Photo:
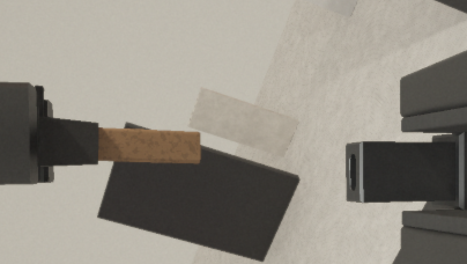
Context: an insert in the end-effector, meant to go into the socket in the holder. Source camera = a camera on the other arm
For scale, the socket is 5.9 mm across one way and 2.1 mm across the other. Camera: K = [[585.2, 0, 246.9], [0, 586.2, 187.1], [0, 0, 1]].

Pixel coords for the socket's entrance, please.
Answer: (352, 172)

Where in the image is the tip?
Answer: (199, 147)

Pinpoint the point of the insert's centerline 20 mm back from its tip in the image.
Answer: (72, 143)

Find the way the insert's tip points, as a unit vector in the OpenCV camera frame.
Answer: [0.96, 0.02, 0.28]

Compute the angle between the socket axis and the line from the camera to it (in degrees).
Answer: 63.8°

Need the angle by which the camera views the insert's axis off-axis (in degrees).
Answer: 78.6°

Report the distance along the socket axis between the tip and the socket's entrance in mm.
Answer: 23.3 mm

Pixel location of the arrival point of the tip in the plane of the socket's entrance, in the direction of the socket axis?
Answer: (330, 148)

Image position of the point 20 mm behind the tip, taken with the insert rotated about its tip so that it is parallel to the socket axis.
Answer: (72, 147)

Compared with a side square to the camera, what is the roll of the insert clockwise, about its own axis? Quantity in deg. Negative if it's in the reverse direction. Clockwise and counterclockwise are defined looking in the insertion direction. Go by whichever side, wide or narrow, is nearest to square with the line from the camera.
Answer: -3.0

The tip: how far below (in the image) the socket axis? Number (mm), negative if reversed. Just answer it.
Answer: -4.1

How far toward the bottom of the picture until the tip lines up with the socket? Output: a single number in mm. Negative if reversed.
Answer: 4.1

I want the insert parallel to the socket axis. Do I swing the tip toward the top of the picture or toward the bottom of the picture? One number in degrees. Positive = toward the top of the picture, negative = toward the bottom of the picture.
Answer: 1.8

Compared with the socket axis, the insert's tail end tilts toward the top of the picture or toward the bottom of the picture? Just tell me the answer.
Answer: up

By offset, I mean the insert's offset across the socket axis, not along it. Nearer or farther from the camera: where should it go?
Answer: nearer

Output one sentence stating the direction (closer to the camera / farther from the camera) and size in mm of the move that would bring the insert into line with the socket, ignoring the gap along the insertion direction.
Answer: Move it 8.6 mm closer to the camera.

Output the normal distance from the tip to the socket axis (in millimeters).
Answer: 9.5 mm
